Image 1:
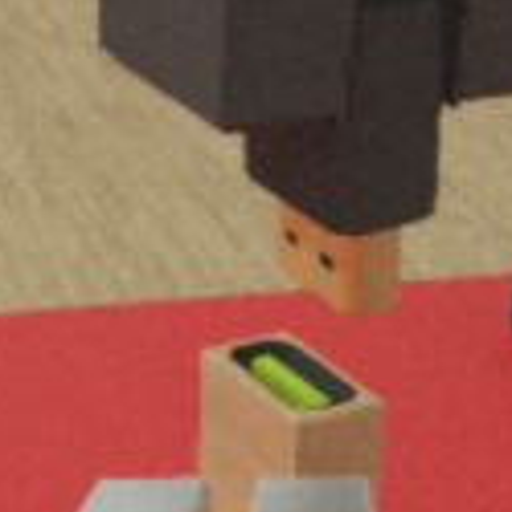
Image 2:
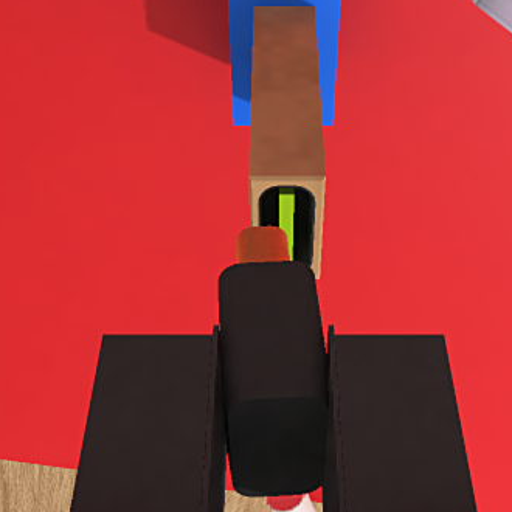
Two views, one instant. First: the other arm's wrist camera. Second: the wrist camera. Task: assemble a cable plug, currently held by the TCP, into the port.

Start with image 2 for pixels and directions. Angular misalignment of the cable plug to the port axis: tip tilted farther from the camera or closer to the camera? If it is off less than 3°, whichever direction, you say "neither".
neither
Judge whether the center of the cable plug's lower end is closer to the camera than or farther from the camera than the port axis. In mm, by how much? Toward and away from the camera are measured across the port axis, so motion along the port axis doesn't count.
2 mm closer
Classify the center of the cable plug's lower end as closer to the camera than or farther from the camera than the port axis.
Closer
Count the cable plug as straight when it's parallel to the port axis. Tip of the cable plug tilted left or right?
Left
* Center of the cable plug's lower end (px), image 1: (336, 283)
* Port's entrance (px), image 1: (291, 373)
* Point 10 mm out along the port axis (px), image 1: (296, 284)
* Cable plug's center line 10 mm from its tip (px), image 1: (338, 190)
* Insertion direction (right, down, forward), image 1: [-0.07, 0.85, 0.52]
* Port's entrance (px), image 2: (286, 232)
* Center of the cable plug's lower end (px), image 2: (262, 270)
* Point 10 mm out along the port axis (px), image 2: (287, 279)
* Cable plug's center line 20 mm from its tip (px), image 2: (272, 379)
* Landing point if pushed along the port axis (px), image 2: (262, 221)
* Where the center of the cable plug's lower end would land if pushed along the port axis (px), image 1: (330, 375)
